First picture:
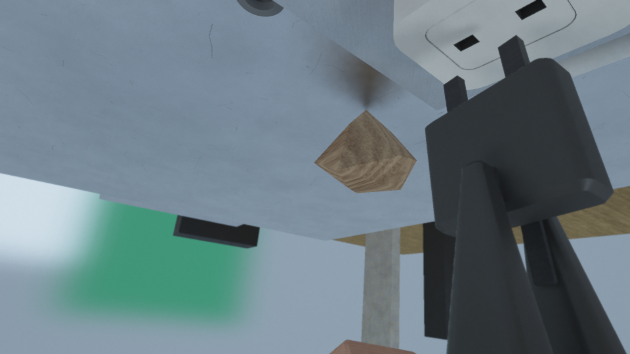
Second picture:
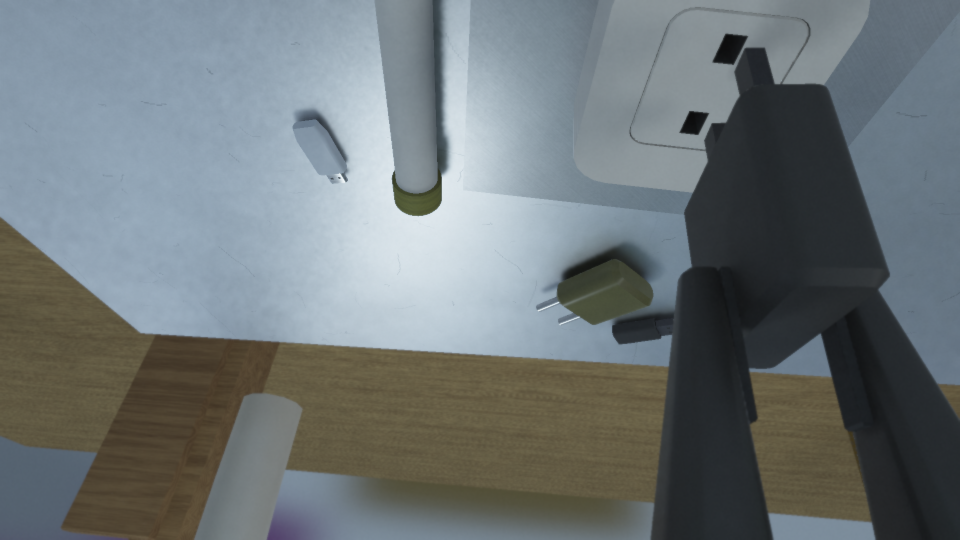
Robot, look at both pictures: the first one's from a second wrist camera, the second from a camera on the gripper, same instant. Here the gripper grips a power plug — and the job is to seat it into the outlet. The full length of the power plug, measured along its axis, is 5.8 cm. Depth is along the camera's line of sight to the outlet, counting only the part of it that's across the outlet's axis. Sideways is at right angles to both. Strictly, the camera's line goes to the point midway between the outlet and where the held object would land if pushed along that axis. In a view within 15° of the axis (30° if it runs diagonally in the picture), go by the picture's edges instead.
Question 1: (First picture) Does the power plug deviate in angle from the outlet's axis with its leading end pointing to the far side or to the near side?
Far side
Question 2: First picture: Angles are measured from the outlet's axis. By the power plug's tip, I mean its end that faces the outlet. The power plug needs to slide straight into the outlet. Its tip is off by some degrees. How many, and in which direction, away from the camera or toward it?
5 degrees, away from the camera.
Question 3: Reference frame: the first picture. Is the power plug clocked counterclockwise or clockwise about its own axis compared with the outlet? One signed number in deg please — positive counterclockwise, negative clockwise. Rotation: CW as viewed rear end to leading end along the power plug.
+7
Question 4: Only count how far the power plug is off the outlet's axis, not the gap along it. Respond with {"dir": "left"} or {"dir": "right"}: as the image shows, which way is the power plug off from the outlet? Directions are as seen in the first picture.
{"dir": "left"}
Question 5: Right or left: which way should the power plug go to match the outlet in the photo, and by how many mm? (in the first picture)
Right, 6 mm
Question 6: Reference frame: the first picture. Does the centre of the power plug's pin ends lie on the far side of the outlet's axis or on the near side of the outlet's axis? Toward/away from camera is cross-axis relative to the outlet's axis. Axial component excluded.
Far side
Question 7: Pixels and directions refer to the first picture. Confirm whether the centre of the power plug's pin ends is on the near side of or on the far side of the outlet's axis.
Far side
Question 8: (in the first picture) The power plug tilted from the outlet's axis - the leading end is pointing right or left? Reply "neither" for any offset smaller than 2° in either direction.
Left
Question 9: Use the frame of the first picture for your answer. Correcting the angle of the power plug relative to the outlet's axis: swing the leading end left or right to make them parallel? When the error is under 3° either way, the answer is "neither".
Right
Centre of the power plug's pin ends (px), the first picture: [479, 63]
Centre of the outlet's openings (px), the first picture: [496, 27]
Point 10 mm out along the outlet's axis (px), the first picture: [498, 50]
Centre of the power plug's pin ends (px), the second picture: [731, 97]
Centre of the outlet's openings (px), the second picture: [710, 88]
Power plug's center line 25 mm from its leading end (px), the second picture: [750, 185]
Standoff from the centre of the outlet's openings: 12 mm
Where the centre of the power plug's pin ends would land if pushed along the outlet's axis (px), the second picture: [723, 66]
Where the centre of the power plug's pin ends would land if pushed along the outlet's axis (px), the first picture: [477, 36]
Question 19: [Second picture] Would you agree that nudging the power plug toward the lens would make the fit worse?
Yes
